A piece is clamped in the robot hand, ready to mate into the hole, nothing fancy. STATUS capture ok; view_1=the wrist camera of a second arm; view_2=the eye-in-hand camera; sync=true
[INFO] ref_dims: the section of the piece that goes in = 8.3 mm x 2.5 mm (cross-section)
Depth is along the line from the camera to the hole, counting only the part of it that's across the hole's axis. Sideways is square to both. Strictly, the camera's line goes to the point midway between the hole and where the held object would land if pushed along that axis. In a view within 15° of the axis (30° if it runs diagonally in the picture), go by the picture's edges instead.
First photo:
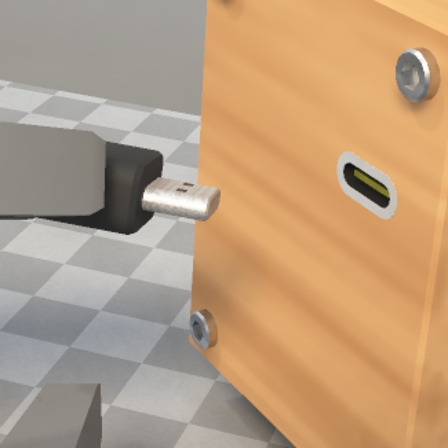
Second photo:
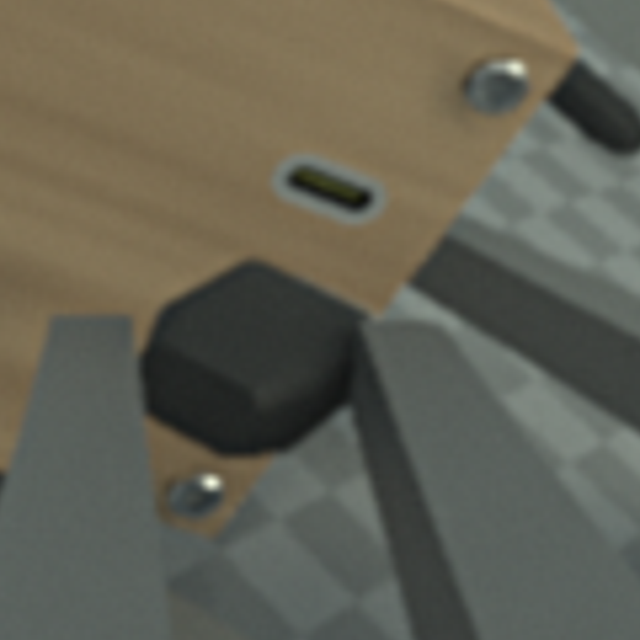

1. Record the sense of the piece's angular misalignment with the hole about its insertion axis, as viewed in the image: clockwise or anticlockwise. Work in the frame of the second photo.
anticlockwise
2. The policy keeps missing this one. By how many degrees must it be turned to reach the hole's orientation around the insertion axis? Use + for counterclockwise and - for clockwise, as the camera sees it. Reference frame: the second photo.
-14°
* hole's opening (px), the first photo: x=366, y=184
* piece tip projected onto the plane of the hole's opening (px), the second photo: x=286, y=181
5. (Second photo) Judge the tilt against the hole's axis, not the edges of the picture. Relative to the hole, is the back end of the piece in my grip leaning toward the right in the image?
No
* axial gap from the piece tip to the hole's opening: 16.7 mm
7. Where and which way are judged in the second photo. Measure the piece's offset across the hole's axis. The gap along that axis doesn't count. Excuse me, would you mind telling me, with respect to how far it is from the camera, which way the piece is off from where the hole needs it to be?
Too near the camera
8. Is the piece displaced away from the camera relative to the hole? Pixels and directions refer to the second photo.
No
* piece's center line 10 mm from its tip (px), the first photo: x=121, y=187
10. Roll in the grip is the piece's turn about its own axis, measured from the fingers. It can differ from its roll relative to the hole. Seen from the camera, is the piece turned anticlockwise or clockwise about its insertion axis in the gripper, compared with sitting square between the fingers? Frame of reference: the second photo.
Clockwise
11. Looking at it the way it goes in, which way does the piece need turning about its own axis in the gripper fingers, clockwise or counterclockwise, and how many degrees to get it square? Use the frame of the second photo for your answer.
18° counterclockwise
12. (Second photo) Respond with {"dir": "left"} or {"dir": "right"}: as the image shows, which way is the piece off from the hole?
{"dir": "left"}
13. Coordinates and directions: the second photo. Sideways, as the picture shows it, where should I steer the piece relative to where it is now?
Further right
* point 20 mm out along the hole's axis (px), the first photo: x=206, y=218
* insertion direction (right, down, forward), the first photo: [0.84, -0.17, 0.52]
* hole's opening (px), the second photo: x=329, y=189
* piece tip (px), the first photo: x=214, y=204
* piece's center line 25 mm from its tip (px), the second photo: x=204, y=392
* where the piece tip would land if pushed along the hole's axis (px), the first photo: x=344, y=178
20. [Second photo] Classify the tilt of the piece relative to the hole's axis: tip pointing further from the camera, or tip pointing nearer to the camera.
further
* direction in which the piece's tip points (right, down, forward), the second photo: [0.49, -0.10, 0.87]
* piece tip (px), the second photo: x=331, y=306
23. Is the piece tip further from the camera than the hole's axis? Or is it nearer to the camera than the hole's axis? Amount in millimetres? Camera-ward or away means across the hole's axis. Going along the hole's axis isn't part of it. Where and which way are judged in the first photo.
further, 3.8 mm
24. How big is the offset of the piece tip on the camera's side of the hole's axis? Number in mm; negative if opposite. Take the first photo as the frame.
-3.8
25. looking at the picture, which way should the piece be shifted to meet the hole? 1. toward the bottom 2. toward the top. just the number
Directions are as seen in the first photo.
1
